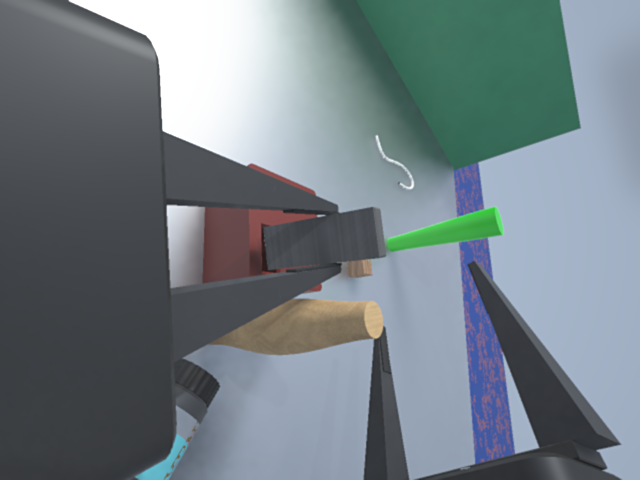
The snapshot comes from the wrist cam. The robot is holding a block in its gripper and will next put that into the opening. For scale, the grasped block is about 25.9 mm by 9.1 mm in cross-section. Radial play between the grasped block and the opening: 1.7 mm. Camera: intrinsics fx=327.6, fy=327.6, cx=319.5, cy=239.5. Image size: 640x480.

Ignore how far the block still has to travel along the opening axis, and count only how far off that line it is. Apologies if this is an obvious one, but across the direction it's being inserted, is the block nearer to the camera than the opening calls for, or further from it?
nearer
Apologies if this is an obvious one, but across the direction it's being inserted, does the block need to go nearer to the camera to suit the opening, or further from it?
further
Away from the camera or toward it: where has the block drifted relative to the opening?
Toward it
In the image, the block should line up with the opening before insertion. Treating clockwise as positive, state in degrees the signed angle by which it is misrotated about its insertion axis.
-12°
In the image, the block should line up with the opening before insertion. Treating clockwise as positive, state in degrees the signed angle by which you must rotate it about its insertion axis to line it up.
+12°
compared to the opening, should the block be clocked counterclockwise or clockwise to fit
clockwise
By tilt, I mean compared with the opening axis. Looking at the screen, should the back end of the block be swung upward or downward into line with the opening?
upward
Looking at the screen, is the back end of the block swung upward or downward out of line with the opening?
downward
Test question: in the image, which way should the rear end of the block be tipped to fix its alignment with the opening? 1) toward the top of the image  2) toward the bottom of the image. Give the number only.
1
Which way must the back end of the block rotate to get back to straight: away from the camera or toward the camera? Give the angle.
Toward the camera, 7°
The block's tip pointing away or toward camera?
toward
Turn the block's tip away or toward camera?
away
